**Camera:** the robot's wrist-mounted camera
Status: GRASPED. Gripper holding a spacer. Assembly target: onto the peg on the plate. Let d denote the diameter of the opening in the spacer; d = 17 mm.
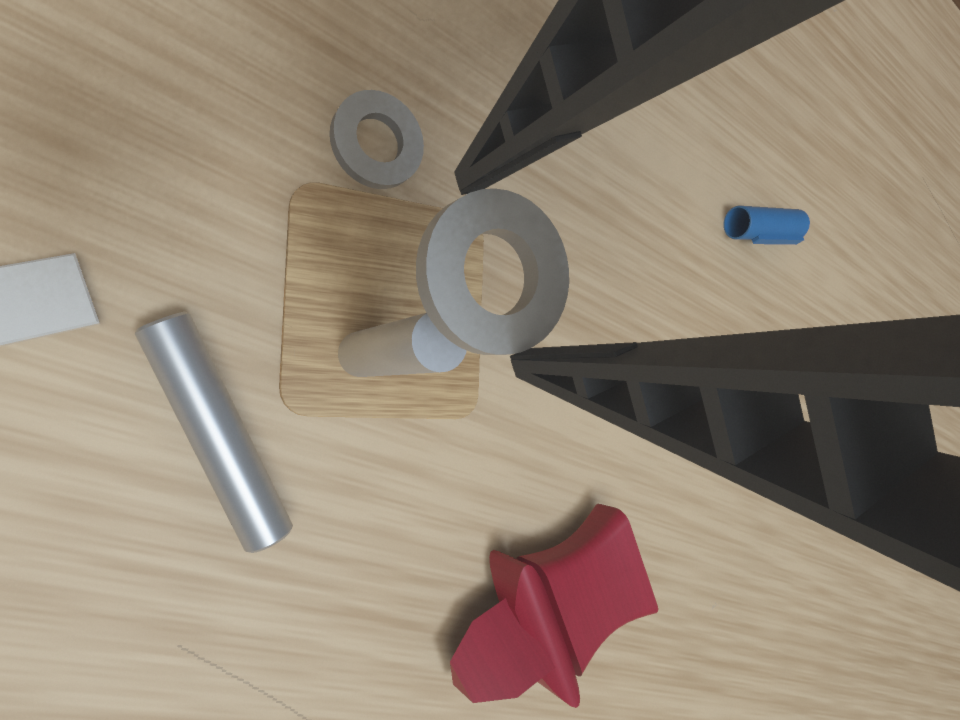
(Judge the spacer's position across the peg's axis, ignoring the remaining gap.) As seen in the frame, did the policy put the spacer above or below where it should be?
Above

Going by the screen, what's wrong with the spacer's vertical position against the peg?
It's high

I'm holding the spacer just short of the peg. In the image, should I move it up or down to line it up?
down
